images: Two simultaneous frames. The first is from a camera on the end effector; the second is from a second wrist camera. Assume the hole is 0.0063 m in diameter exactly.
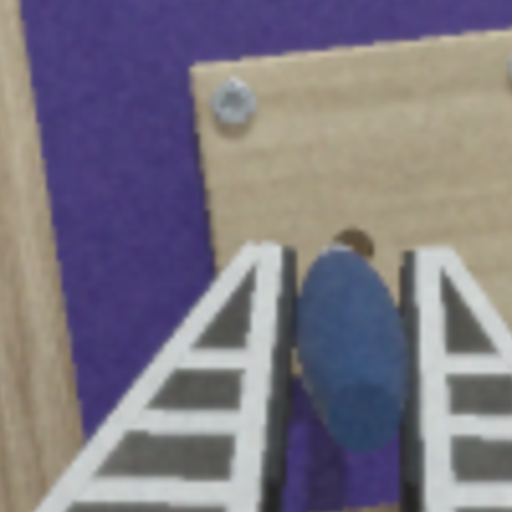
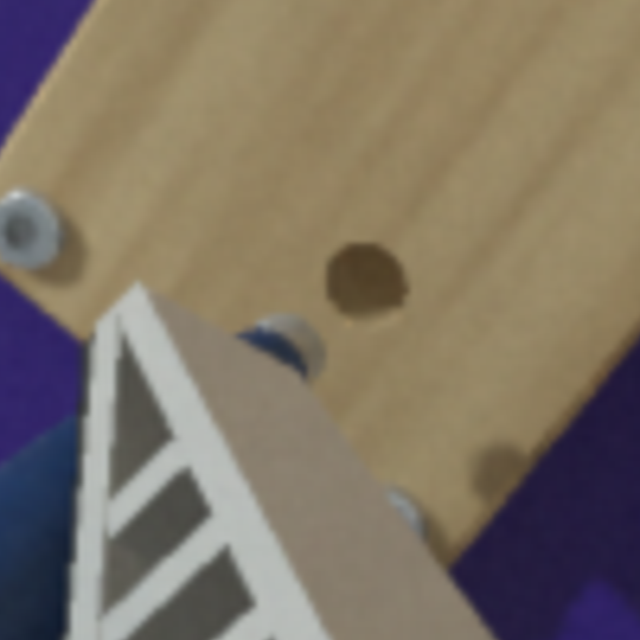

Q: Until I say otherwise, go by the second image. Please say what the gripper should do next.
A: Shift the gripped part 1.8 mm to the right and 1.6 mm toward the top of the picture. Then push it straight in.
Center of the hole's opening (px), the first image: (352, 251)
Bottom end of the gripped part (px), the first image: (336, 263)
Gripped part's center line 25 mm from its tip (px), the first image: (344, 306)
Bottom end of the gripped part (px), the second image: (289, 350)
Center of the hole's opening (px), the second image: (366, 285)
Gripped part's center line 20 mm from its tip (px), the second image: (176, 448)
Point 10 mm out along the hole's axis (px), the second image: (317, 327)
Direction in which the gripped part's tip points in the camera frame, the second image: [0.36, -0.24, 0.90]
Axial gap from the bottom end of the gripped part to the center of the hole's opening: 10.8 mm
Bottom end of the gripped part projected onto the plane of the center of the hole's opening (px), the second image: (342, 303)
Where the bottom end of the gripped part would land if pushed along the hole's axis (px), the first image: (335, 249)
